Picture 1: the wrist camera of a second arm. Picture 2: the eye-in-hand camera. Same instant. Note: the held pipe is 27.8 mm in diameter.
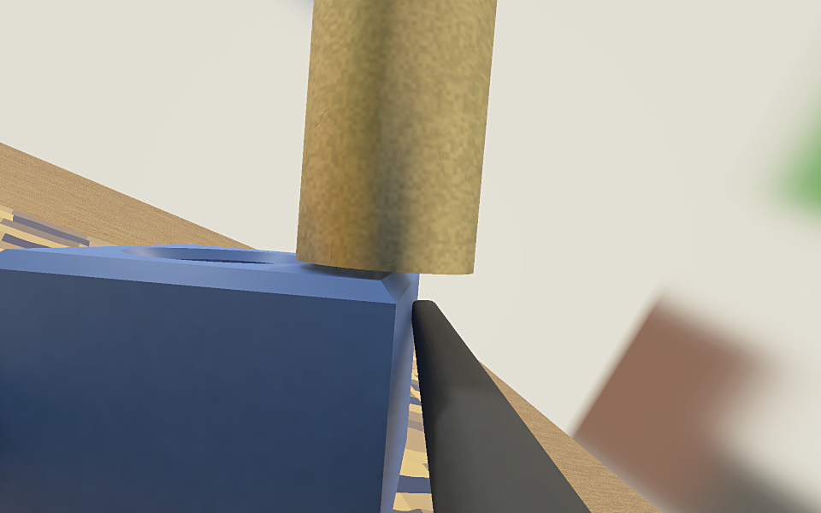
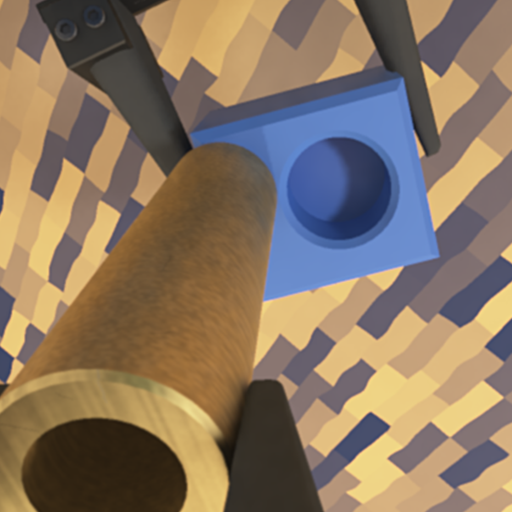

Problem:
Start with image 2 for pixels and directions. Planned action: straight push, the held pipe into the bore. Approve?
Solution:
No. Move the held pipe 30.4 mm right. Then slide it straight in.
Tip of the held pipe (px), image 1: (385, 265)
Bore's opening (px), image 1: (226, 255)
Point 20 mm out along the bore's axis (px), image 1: (232, 142)
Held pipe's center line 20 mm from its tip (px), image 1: (395, 138)
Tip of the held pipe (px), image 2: (224, 195)
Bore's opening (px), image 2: (339, 192)
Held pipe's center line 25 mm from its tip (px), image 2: (211, 225)
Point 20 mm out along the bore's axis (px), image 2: (343, 213)
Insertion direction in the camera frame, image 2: [-0.08, -0.44, 0.90]
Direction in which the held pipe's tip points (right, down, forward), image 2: [-0.08, -0.44, 0.89]
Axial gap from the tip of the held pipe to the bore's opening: 1.0 mm
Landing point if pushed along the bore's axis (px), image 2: (224, 194)
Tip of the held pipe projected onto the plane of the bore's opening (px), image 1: (385, 271)
